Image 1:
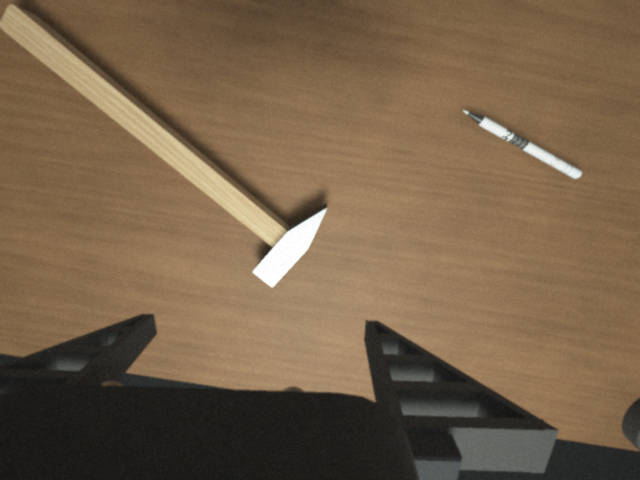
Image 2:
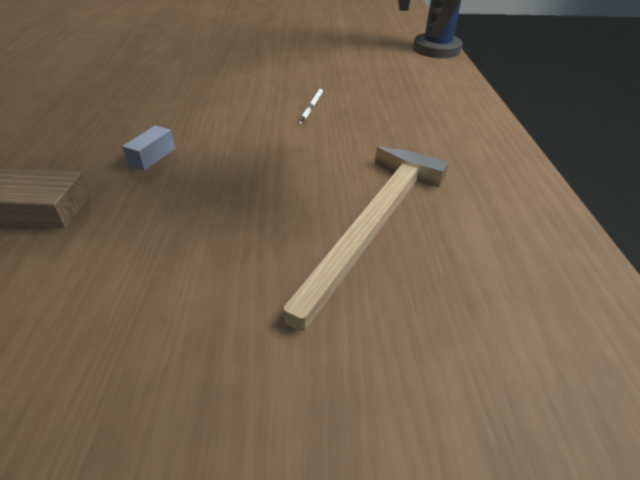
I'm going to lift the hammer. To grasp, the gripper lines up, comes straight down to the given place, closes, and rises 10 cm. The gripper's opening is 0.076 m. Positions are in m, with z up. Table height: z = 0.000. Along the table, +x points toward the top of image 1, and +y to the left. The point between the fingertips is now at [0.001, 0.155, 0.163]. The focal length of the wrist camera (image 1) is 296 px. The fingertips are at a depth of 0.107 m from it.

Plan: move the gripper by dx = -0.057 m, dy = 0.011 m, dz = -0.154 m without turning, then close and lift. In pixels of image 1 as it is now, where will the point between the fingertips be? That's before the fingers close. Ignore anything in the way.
[286, 282]

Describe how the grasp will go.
A finger catches its edge, and pushes it aside.

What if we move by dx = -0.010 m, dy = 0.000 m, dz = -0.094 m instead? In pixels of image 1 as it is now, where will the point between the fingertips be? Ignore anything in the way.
[289, 258]

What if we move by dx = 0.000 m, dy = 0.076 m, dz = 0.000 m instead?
[51, 325]

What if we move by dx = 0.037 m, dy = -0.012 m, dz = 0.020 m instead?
[281, 249]
